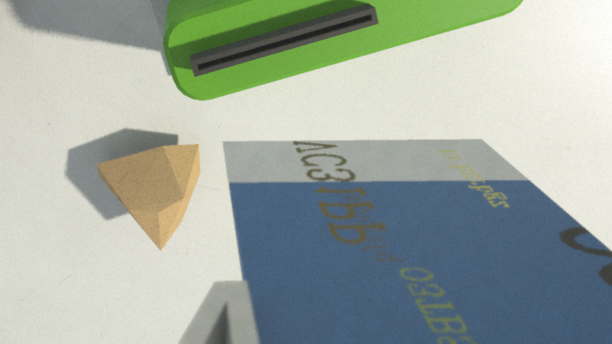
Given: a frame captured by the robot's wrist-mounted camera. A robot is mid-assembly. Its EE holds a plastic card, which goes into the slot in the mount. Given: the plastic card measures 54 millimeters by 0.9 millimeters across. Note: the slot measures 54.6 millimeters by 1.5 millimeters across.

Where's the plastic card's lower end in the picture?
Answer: (351, 141)

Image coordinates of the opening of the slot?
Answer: (283, 42)

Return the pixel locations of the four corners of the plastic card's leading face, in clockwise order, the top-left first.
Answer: (229, 140), (474, 138), (474, 142), (229, 144)

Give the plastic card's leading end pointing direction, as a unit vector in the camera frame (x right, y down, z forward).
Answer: [0.00, -0.28, 0.96]

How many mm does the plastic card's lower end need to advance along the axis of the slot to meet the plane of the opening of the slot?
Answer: Unclear from nearly end-on: probably 55 to 78 mm. A side view would help.

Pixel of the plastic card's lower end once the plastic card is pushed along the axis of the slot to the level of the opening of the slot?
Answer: (297, 60)

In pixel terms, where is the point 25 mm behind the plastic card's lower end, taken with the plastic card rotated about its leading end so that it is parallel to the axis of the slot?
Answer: (383, 189)

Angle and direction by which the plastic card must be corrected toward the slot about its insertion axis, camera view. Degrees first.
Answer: 16° counterclockwise

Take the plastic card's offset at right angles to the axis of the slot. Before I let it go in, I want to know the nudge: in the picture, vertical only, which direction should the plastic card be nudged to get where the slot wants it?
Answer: Up

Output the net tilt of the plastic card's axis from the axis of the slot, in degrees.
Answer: 0
